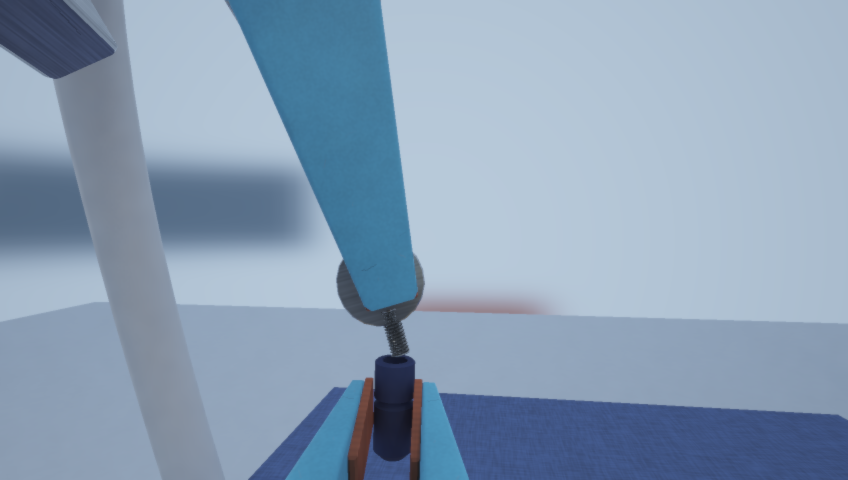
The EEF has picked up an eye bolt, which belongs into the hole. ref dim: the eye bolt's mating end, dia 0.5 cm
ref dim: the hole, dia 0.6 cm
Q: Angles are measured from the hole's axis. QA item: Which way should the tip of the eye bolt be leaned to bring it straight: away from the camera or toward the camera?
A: The tip should be leaned 5° away from the camera.
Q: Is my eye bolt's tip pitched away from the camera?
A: No.
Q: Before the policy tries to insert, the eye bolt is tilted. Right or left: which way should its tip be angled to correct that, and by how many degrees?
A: Left, 17 degrees
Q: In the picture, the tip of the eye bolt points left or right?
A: right
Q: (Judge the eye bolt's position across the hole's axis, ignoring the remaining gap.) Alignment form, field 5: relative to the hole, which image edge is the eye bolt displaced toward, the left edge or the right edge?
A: Right edge
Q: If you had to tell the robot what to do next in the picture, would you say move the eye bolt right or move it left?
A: I'd say move it left.
